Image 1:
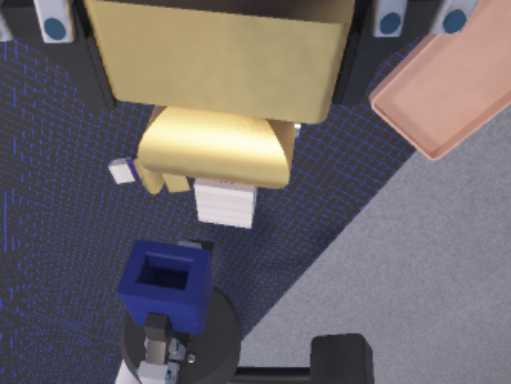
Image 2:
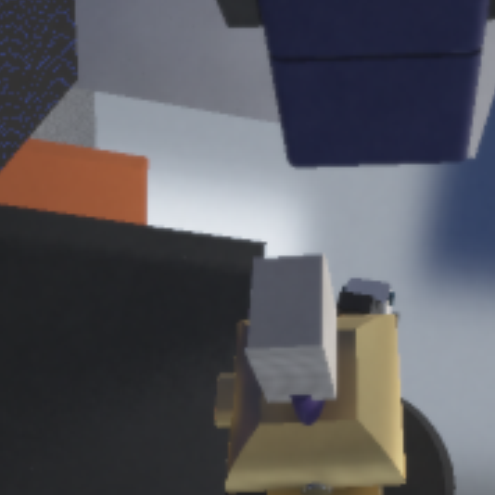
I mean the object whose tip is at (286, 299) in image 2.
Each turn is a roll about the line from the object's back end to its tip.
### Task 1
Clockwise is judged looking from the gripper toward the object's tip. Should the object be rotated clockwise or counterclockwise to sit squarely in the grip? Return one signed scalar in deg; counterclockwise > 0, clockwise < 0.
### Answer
12
